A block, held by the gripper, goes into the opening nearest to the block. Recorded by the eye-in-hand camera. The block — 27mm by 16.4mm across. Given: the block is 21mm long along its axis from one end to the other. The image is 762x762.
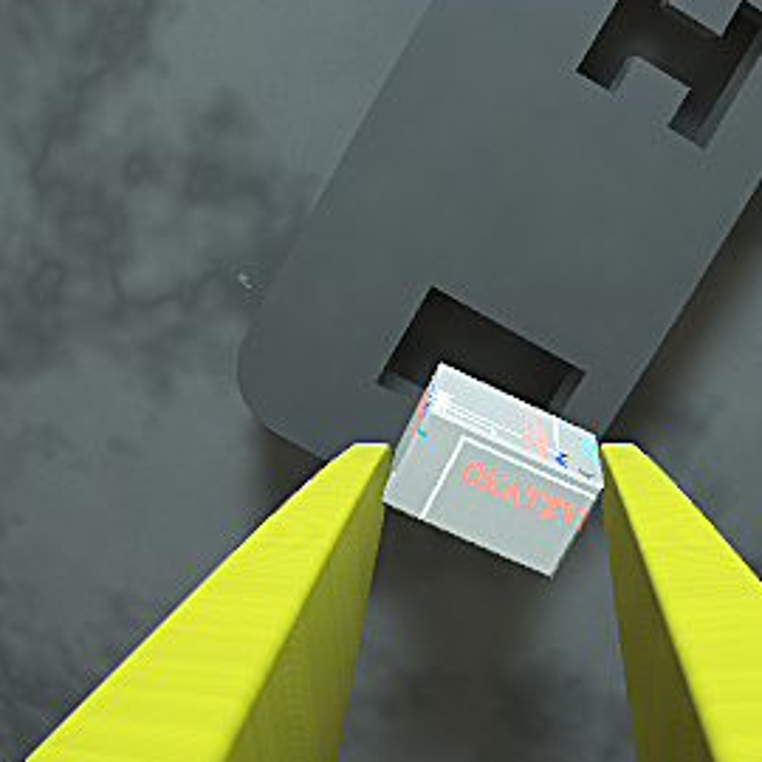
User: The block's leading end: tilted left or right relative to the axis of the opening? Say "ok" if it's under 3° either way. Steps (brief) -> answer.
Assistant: Leading end at [495, 442]
20 mm back along its center line: [492, 494]
If it were straight, that would be at [497, 492]
The difference has a component of 5.3 px left
At about 7.19 px/mm, that's 5.3 / 7.19 = 0.7 mm
Its rear end leans asin(0.7 / 20) = 2° that way, so its leading end points right
Final answer: ok
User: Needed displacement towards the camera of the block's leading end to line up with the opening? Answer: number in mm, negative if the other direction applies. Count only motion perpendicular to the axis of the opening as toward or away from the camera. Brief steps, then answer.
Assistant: Leading end at [495, 442], opening at [480, 378]
Gap along the axis ≈ 12.9 mm
Pushed straight in, it lands at [493, 415]
Its miss has a component of 37.9 px away from the camera
Scale that way ≈ 5.59 px/mm
Offset = 37.9 / 5.59 = 6.8 mm
Final answer: 6.8
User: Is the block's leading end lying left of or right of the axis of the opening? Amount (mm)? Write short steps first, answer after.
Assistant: Leading end at [495, 442], opening at [480, 378]
Gap along the axis ≈ 12.9 mm
Pushed straight in, it lands at [493, 415]
Its miss has a component of 11.6 px right
Scale that way ≈ 5.9 px/mm
Offset = 11.6 / 5.9 = 2.0 mm
Final answer: right, 2.0 mm
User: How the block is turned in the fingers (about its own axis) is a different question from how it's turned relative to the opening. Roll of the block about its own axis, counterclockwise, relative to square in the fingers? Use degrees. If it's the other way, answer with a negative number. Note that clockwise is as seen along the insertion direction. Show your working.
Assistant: Across its leading end, its midline runs from [421, 407] to [567, 475]
Square in the fingers, that would run from [413, 441] to [576, 441]
So it's rolled about 27° clockwise
Final answer: -27
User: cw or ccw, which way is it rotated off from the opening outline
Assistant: ccw
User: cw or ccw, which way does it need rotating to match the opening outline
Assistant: cw
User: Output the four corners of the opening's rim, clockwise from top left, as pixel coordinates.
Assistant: [431, 285], [586, 372], [527, 465], [375, 383]
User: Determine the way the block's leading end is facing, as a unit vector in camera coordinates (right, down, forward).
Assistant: [0.00, -0.19, 0.98]
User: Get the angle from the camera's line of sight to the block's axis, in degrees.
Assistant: 22°
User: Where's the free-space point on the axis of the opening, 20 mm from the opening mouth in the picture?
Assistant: [481, 416]
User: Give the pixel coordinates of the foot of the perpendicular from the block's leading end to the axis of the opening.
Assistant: [481, 402]
